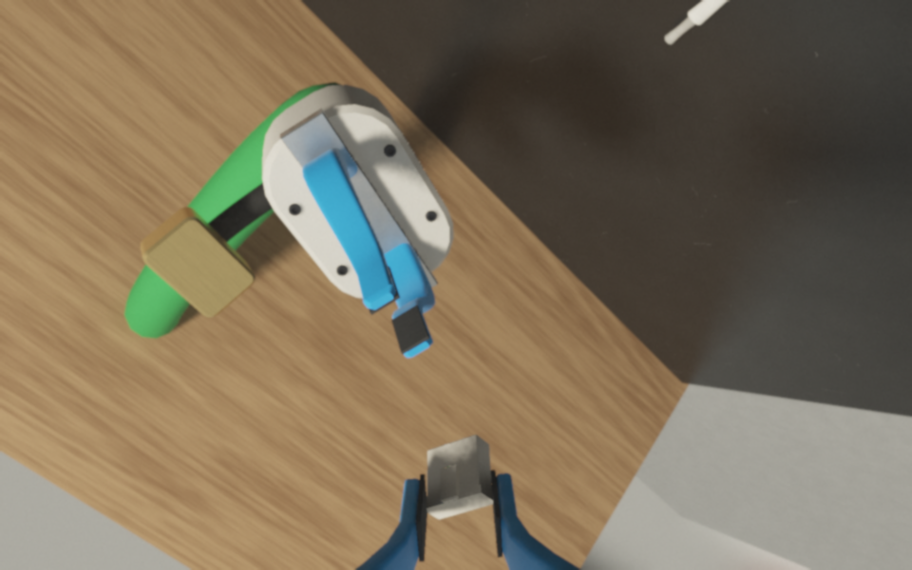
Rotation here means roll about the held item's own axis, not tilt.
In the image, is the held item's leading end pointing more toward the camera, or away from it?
away
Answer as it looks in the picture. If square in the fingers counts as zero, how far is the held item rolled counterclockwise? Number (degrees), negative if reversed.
30
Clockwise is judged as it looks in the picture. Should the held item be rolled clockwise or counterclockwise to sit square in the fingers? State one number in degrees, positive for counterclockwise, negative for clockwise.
-30
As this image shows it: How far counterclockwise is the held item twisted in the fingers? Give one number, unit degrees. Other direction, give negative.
30
